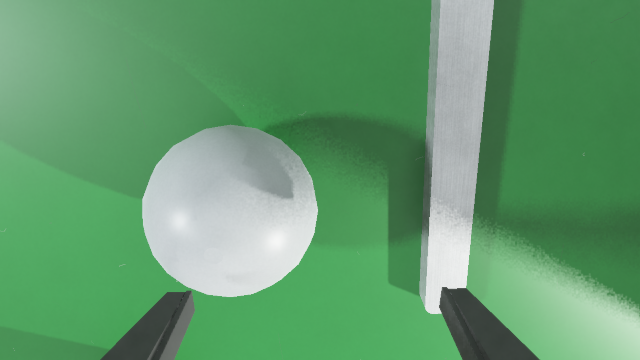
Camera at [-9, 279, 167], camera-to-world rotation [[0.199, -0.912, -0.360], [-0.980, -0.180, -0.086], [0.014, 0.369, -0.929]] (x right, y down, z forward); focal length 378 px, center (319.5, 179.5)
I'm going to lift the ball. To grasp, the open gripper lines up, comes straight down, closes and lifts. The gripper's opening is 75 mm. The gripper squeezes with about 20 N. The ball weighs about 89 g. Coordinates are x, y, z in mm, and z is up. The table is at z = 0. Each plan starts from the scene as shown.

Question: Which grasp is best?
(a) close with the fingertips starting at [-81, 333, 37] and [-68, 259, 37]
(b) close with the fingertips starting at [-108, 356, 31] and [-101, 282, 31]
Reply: (a)
